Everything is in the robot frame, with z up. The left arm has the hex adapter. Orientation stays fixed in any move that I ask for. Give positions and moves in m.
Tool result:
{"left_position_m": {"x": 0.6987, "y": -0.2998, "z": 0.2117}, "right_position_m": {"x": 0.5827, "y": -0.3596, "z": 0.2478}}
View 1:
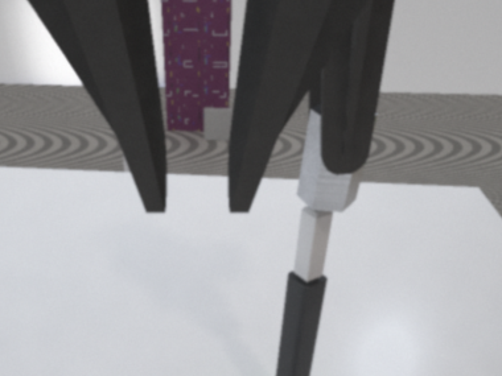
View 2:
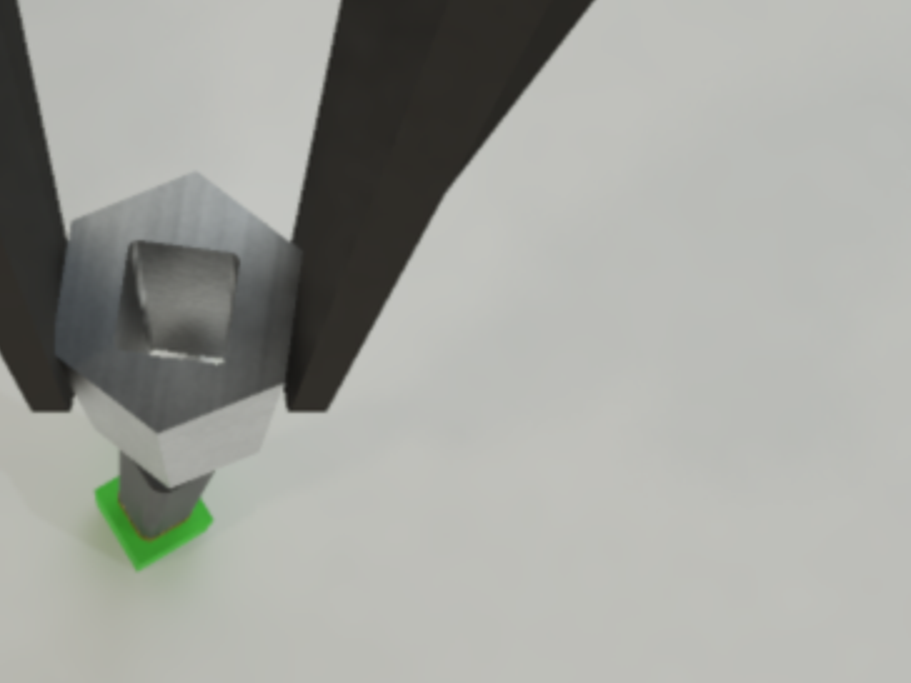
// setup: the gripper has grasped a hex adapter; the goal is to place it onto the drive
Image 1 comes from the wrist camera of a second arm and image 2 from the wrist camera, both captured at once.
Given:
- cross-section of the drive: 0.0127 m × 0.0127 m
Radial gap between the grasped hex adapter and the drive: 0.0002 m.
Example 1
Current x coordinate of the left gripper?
0.6987

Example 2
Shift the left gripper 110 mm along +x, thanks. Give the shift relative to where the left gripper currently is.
{"x": 0.1100, "y": 0.0000, "z": 0.0000}
